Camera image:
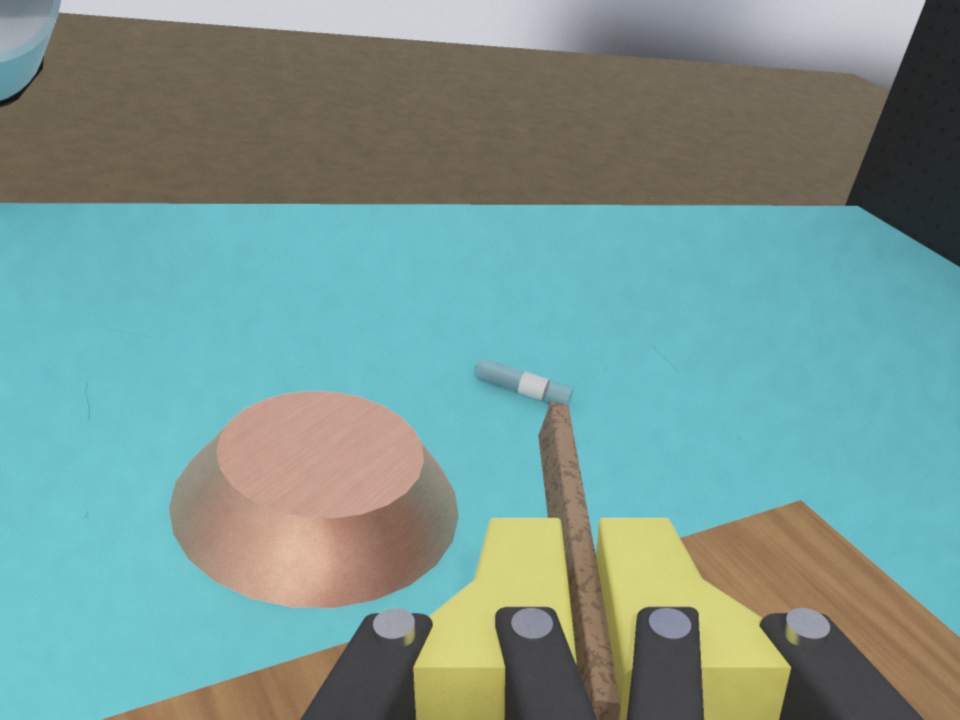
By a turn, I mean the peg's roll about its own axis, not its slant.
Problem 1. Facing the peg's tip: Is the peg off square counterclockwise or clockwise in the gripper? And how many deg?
15 degrees counterclockwise
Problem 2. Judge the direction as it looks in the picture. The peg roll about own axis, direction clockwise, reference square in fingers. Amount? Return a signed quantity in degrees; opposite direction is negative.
15
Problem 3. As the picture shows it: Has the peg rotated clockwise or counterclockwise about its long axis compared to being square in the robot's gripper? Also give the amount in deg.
15 degrees clockwise
